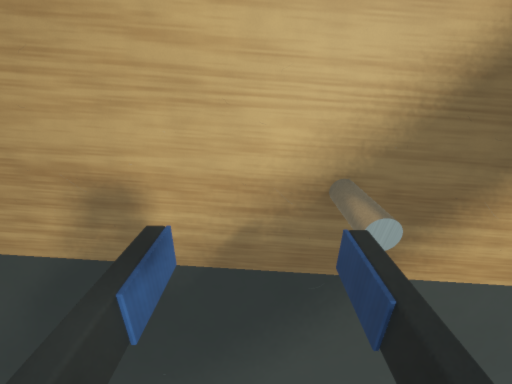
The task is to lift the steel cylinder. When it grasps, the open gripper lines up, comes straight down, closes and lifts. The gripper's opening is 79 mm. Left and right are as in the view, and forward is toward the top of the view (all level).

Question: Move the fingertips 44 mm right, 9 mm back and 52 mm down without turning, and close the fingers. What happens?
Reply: A finger hits the steel cylinder on the way in.
